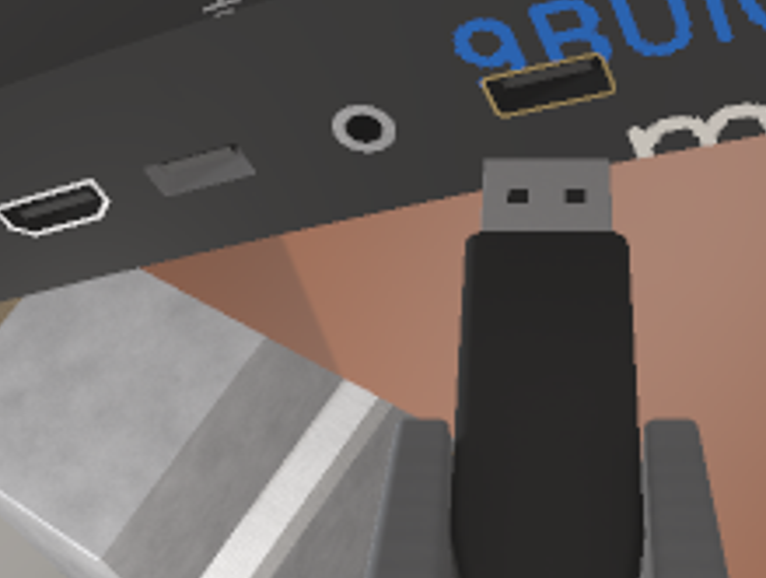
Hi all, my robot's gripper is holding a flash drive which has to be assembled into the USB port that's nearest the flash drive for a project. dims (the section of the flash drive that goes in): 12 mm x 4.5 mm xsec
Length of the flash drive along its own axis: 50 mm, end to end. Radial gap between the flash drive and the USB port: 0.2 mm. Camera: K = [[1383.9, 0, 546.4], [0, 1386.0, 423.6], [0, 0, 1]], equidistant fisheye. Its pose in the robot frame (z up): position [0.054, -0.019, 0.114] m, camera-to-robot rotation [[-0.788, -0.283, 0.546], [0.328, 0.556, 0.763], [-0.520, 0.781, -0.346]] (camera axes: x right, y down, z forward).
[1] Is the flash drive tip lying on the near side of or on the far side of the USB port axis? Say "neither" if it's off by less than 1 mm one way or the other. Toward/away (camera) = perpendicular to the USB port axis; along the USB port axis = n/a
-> neither
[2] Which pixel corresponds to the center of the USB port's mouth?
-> (548, 85)
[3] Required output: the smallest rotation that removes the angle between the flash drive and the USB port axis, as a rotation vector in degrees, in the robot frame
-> [-3, 5, -1]
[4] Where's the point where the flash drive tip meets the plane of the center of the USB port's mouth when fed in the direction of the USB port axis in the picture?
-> (554, 84)
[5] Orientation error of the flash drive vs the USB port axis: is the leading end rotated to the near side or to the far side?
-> far side
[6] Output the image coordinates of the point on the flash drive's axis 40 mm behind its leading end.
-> (546, 513)
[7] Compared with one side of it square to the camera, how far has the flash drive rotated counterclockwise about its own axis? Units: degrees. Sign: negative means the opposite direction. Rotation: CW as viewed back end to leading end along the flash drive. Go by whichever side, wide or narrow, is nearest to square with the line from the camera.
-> 0
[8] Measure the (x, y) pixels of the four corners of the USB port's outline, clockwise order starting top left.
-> (483, 81), (598, 55), (613, 90), (500, 115)
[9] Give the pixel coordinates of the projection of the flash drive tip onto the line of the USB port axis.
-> (540, 175)
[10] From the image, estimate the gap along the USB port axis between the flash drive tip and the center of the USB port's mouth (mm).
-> 13 mm
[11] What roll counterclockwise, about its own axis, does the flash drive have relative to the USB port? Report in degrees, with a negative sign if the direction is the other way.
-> -19
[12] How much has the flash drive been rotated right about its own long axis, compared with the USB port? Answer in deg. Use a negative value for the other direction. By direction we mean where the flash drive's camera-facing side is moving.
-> +19
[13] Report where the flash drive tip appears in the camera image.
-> (546, 174)
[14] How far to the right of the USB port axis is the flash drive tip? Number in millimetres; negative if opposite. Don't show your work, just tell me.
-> +1
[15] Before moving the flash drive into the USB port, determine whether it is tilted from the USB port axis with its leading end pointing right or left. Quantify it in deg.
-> left, 3°
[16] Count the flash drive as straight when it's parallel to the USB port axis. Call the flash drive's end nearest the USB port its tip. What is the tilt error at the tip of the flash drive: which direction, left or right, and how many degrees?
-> Left, 3°
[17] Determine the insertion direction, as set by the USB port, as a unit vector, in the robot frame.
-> [0.50, 0.00, -0.87]
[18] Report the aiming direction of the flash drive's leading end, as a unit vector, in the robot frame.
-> [0.56, 0.05, -0.82]
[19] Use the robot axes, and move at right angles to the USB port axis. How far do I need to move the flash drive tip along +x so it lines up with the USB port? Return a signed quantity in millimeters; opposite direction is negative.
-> +1
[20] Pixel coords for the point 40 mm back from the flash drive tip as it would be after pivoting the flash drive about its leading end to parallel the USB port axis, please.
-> (516, 533)
